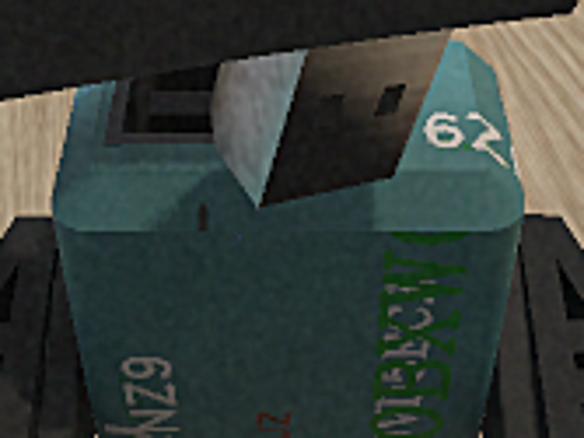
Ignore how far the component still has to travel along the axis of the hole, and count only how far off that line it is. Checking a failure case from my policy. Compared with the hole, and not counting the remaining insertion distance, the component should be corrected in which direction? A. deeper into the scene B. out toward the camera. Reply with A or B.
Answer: A
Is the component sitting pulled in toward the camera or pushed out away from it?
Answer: Pulled in toward the camera, 9 mm.
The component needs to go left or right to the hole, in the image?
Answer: Left
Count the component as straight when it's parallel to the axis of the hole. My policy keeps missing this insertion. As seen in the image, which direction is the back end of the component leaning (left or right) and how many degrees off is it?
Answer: Right, 13.7 degrees
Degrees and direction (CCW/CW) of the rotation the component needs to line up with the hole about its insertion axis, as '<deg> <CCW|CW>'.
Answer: 30.5 CW
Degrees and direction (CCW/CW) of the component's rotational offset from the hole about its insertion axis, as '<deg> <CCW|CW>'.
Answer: 30.5 CCW
